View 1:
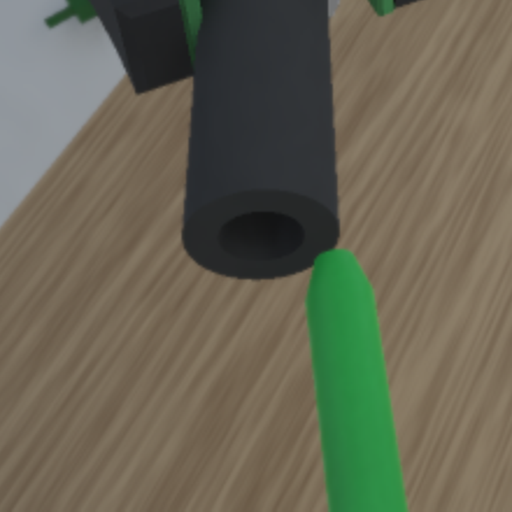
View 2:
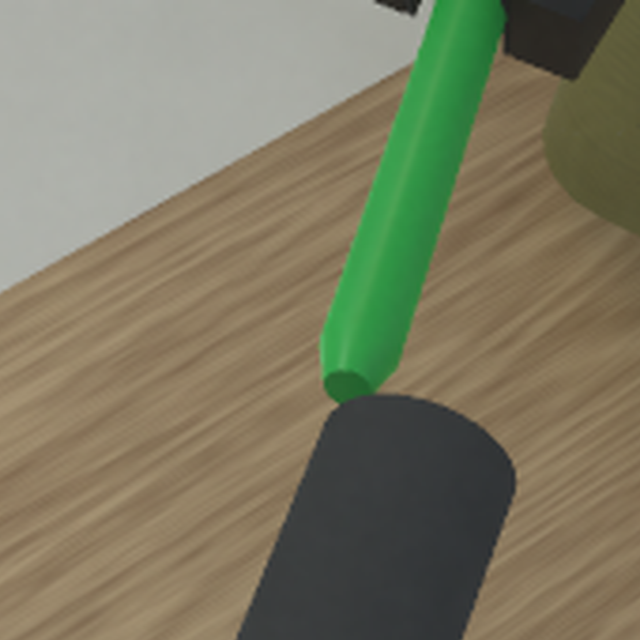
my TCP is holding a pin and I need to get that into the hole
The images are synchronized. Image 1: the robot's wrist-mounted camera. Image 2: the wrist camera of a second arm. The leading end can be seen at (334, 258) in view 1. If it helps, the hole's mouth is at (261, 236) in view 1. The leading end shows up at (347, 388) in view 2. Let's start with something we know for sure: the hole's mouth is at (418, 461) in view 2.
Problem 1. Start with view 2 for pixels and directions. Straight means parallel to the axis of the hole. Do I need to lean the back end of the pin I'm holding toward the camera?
Yes.
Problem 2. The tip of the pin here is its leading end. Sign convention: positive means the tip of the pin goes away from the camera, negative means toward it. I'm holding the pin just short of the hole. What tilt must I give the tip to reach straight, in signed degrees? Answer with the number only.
7.8
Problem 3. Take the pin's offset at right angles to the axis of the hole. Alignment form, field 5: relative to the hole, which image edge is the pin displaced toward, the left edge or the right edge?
Left edge
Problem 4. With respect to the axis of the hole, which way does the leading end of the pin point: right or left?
Right
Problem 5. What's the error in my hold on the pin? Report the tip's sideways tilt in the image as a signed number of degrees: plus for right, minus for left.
3.5°
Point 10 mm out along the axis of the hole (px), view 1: (260, 349)
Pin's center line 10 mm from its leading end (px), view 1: (350, 382)
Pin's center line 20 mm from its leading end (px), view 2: (416, 177)
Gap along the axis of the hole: 3 mm
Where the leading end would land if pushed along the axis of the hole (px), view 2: (331, 427)
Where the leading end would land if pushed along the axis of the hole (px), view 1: (332, 225)
